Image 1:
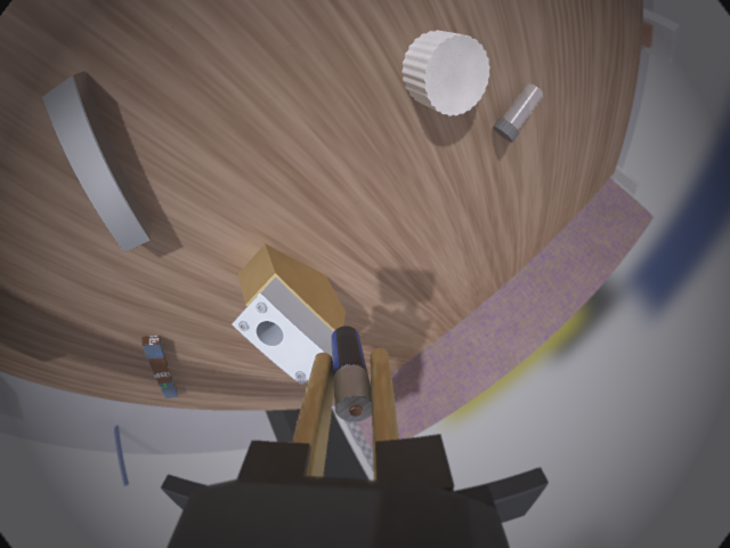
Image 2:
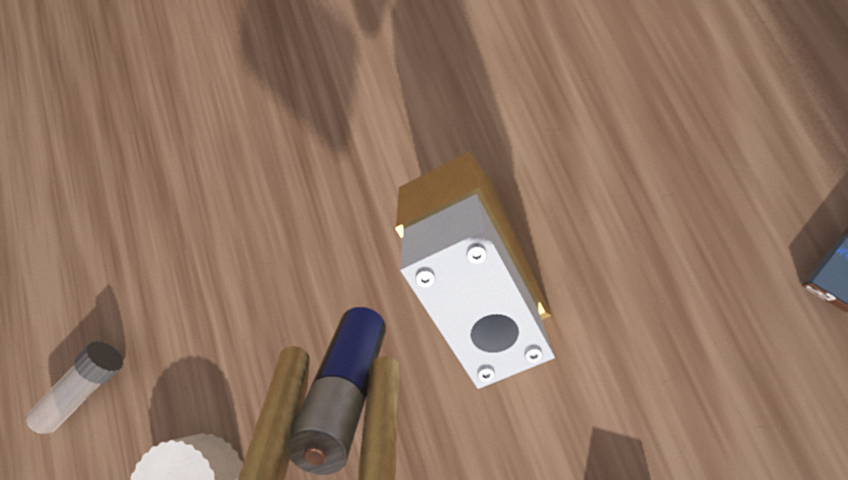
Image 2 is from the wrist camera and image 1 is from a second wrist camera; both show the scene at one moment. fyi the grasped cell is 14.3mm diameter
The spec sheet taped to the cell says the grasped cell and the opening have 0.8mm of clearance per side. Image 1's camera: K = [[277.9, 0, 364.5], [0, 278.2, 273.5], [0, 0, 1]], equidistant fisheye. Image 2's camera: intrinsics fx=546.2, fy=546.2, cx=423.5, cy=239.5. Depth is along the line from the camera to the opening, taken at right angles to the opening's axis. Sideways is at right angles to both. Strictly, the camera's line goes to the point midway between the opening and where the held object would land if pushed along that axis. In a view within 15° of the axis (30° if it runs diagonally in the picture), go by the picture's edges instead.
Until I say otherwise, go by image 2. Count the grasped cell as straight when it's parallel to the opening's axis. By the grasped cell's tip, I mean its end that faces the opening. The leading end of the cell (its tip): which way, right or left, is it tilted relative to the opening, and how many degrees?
Right, 7°
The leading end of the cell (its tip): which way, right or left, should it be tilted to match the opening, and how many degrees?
Left, 7°
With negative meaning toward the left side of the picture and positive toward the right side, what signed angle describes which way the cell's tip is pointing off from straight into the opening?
+7°
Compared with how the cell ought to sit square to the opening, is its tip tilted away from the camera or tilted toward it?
Away from the camera
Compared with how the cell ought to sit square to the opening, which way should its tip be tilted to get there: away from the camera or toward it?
Toward it
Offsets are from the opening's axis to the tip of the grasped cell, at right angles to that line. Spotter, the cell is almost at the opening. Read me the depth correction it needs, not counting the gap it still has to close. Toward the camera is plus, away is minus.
-9.6 mm
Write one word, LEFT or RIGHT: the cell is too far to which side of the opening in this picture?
LEFT
